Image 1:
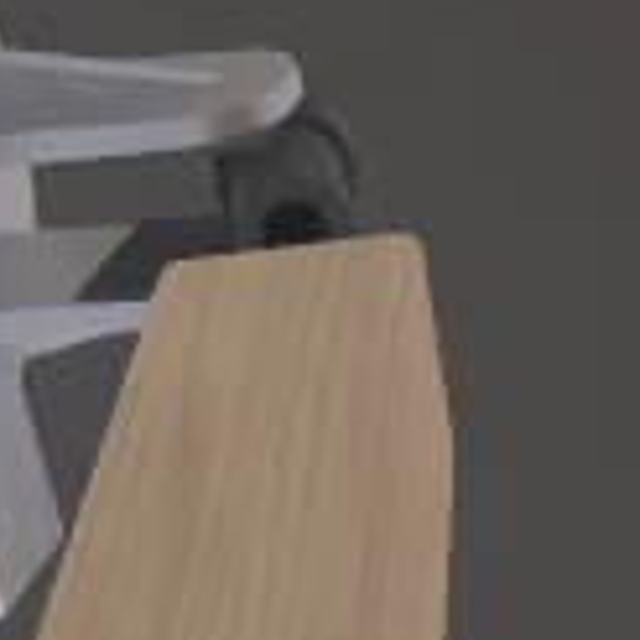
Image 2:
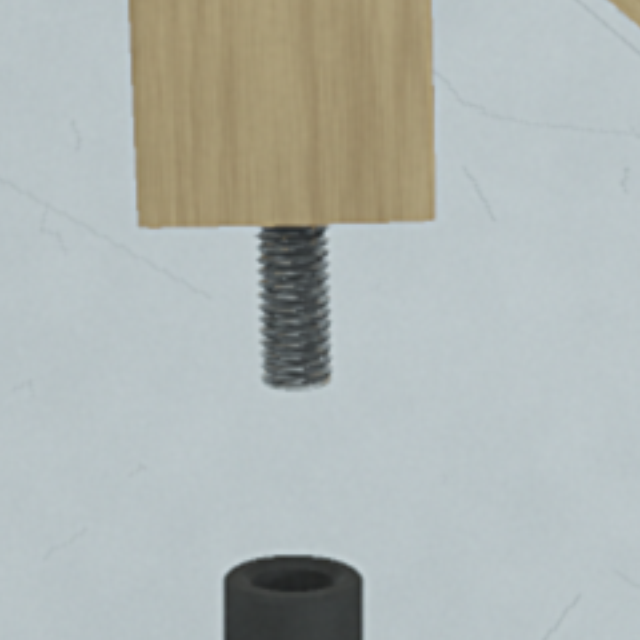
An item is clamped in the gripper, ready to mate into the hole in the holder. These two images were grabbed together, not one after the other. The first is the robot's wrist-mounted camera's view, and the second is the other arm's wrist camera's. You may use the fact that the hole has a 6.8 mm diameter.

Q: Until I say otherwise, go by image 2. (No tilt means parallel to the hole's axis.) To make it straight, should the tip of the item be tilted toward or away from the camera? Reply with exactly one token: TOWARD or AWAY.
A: TOWARD
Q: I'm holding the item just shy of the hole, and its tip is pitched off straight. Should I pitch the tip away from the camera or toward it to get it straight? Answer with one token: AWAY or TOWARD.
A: TOWARD
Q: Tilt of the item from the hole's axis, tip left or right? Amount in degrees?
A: Right, 2 degrees
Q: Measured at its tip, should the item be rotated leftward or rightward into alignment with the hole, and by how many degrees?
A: Leftward, 2°
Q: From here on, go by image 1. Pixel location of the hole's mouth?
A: [295, 235]
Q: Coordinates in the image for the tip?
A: [321, 297]
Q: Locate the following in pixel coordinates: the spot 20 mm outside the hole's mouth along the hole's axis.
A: [309, 320]
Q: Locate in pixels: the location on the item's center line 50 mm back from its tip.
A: [267, 585]
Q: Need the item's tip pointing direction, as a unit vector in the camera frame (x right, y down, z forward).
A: [0.16, -0.38, 0.91]
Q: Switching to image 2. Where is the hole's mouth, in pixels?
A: [293, 574]
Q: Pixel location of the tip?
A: [296, 381]
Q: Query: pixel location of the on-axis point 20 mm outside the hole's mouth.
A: [293, 322]
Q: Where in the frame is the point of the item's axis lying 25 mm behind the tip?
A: [287, 70]
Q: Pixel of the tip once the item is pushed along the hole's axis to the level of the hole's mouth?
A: [296, 569]
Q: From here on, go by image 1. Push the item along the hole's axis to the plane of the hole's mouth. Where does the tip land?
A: [309, 234]
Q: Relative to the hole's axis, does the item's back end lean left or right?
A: Left
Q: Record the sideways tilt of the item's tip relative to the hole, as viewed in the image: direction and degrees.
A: Right, 8°
